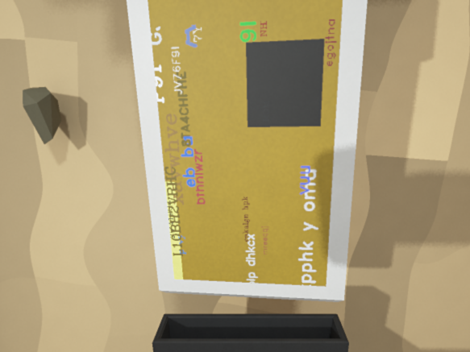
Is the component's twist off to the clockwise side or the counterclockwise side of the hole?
clockwise
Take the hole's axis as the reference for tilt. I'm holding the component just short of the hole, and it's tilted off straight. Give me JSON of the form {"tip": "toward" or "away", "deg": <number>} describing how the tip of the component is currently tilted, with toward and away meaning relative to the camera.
{"tip": "toward", "deg": 3}
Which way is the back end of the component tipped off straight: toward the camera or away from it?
The back end is tipped away from the camera.
